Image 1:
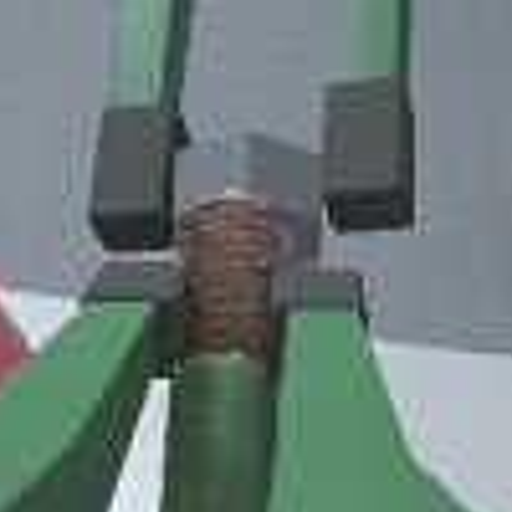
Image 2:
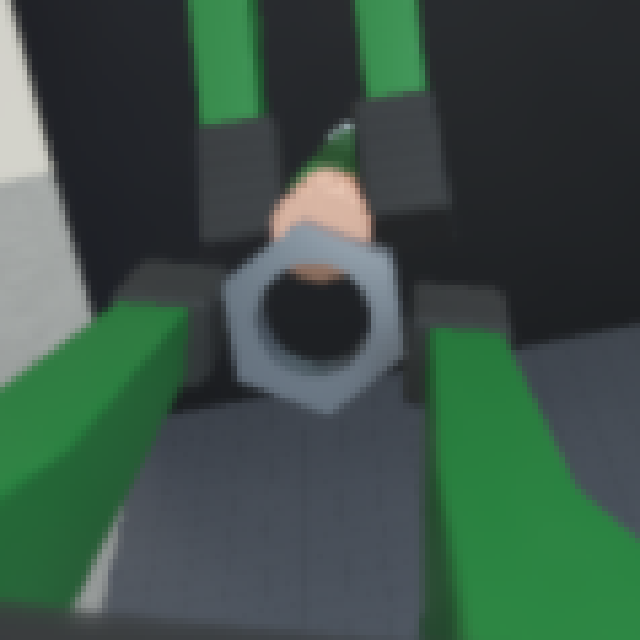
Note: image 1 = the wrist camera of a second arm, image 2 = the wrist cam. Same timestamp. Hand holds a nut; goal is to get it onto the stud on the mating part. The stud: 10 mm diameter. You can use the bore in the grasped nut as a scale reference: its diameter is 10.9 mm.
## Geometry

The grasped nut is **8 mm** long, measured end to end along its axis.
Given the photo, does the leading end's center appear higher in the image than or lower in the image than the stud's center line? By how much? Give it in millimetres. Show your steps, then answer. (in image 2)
Leading end at (318, 308), stud at (319, 234)
Gap along the axis ≈ 1.1 mm
Pushed straight on, it lands at (319, 306)
Its miss has a component of 72.1 px toward the bottom of the picture
Scale that way ≈ 9.91 px/mm
Offset = 72.1 / 9.91 = 7.3 mm
So: 7.3 mm lower

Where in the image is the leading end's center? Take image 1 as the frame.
(248, 242)

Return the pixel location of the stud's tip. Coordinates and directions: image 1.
(235, 216)

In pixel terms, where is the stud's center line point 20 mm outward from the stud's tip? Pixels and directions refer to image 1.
(245, 63)

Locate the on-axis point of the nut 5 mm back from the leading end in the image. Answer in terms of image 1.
(249, 202)

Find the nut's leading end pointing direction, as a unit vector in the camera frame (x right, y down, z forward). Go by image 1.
[-0.02, 0.86, -0.52]

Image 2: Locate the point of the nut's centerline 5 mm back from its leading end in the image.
(315, 314)

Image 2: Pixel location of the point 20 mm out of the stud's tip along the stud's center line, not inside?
(304, 263)

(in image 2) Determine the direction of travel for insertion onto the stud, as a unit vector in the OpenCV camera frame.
[0.03, -0.11, 0.99]

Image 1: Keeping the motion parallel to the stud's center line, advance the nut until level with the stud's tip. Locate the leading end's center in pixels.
(247, 250)

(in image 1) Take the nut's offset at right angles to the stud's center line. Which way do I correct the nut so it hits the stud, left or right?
left
